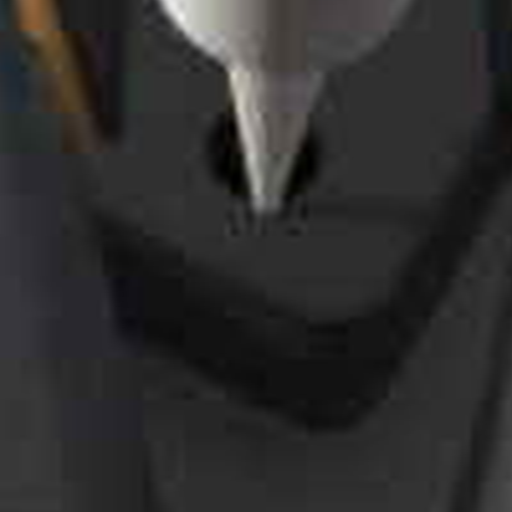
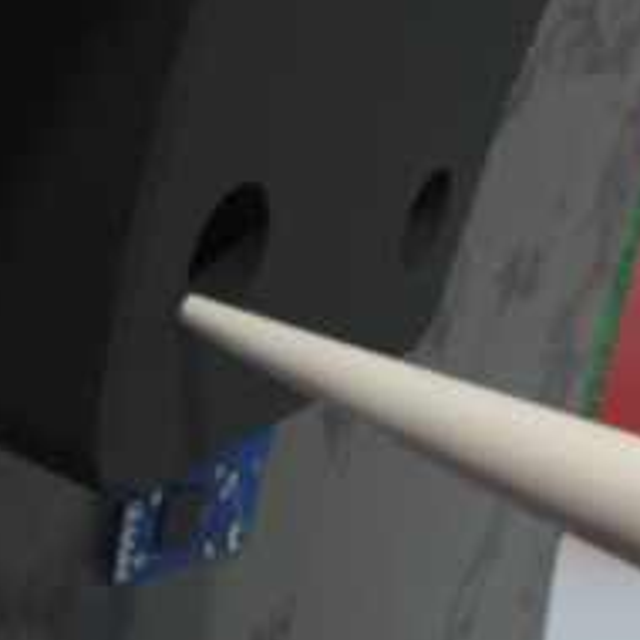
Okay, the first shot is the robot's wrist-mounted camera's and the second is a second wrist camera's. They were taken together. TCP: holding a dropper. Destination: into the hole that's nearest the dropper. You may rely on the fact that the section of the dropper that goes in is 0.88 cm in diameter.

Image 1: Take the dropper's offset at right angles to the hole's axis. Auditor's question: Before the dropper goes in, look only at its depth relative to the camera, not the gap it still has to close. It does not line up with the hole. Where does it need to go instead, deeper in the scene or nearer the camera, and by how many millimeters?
Deeper in the scene, 4.9 mm
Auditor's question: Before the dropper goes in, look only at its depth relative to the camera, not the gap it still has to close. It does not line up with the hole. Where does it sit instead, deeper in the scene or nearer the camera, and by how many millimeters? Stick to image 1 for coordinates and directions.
Nearer the camera, 4.9 mm
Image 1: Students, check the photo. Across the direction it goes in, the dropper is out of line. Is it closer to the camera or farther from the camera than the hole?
Closer
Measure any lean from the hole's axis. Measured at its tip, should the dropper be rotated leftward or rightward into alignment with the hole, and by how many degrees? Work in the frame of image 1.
Rightward, 2.6°
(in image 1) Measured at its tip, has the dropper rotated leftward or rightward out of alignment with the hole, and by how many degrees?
Leftward, 2.6°
